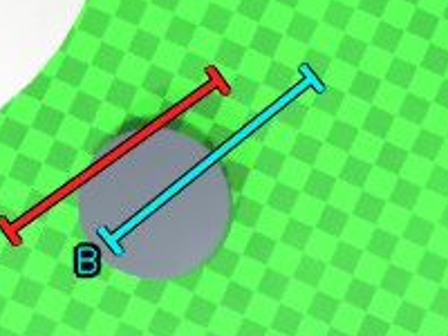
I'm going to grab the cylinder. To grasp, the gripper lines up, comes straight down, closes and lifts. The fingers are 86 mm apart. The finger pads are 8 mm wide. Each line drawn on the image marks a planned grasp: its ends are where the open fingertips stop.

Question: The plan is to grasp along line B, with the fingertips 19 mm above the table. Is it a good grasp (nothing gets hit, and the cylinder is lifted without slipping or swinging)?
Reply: No
